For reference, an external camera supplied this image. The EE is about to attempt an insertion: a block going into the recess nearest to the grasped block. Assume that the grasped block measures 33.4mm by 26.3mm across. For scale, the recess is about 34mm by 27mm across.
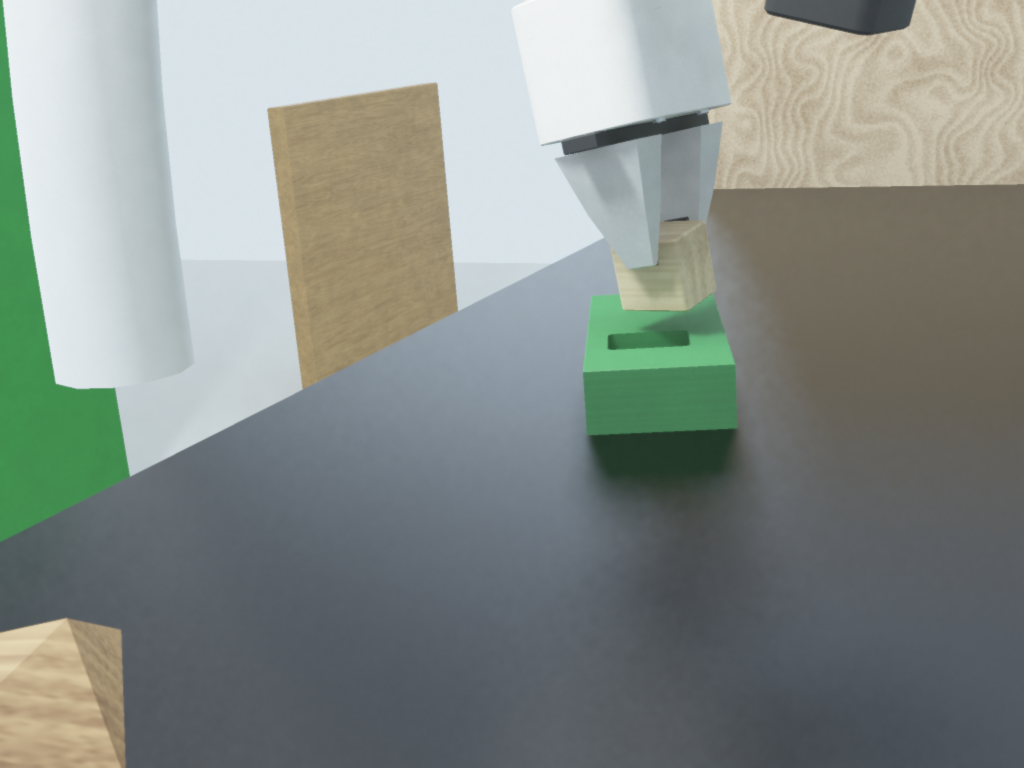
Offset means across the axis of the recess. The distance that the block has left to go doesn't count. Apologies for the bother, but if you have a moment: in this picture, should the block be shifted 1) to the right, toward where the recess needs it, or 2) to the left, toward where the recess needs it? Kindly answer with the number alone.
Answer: 2
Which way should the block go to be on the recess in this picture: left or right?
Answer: left
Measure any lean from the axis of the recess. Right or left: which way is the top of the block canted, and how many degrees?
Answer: Left, 8 degrees
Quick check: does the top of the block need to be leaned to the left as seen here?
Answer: No.
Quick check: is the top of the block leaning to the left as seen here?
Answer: Yes.
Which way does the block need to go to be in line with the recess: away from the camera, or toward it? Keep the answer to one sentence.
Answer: It needs to go toward the camera.
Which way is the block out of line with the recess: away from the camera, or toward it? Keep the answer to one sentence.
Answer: It is out of line away from the camera.
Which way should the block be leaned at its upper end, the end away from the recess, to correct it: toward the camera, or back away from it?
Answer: Back away from it
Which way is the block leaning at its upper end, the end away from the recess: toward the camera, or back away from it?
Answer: Toward the camera
